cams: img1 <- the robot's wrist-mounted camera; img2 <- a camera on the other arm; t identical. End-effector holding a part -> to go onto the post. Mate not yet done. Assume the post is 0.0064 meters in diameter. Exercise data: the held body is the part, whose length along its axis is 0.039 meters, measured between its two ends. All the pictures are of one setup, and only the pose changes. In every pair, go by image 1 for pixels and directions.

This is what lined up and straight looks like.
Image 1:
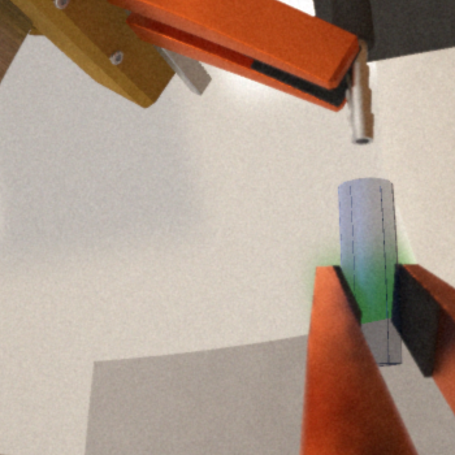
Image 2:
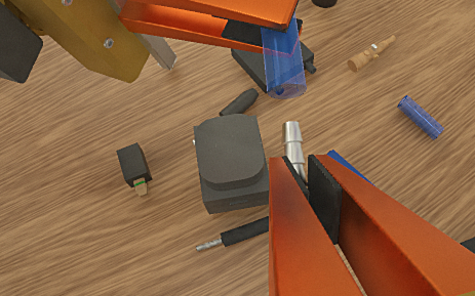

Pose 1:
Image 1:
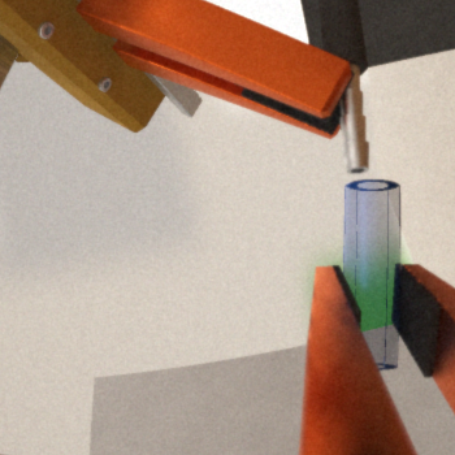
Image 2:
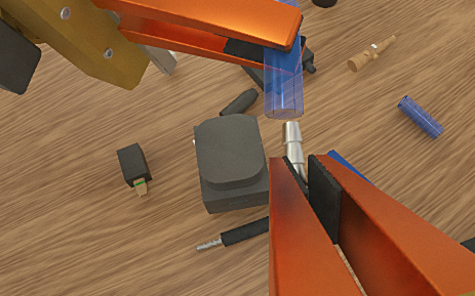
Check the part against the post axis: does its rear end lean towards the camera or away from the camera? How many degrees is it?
4° away
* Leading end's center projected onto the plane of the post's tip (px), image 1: (370, 167)
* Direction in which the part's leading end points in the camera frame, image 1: [0.05, -0.96, 0.28]

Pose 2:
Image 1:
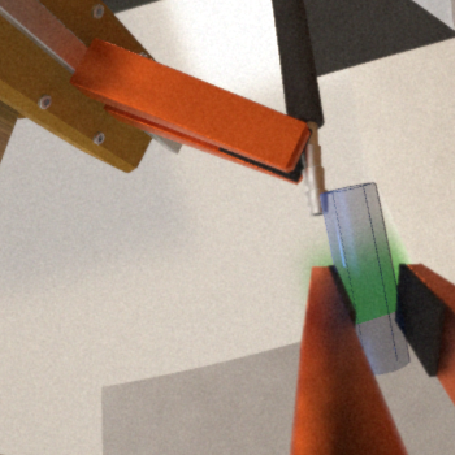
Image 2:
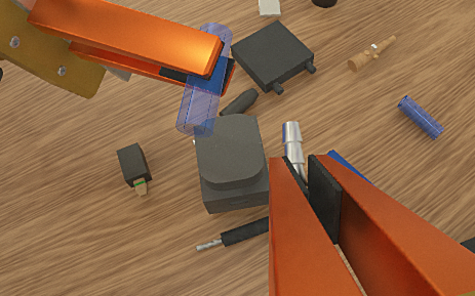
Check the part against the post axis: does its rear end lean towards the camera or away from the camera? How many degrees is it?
12° away
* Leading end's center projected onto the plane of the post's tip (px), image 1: (345, 177)
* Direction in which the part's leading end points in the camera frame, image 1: [-0.19, -0.97, 0.15]

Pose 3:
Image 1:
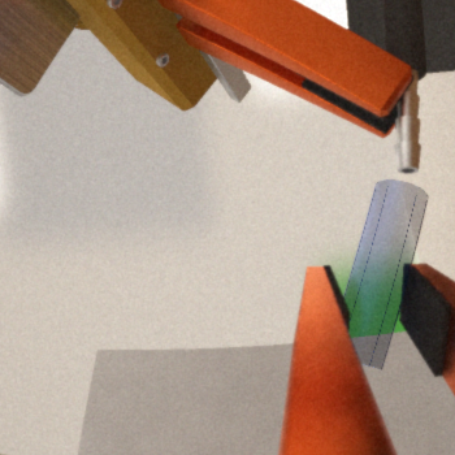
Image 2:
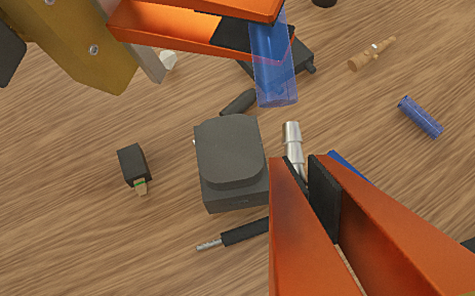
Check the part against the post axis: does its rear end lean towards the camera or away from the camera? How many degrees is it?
4° towards
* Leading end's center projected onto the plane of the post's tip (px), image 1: (402, 165)
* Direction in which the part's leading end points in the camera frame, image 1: [0.32, -0.89, 0.34]

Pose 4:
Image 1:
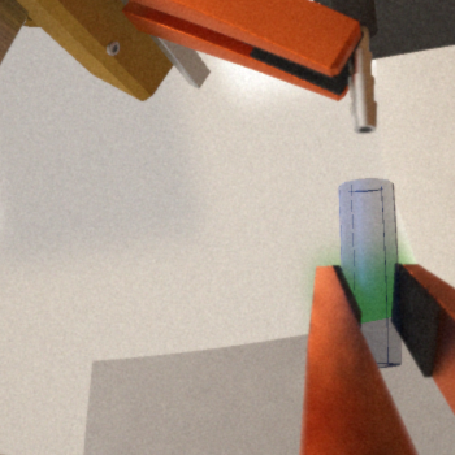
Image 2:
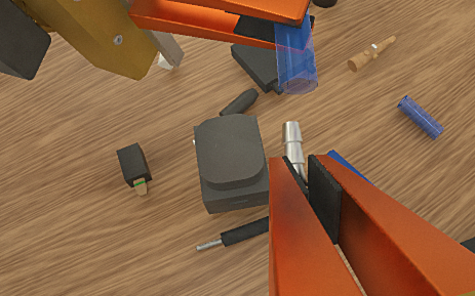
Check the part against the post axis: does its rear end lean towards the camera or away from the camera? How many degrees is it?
2° away
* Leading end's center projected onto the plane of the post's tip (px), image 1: (362, 136)
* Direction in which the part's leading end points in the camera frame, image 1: [0.00, -0.95, 0.32]
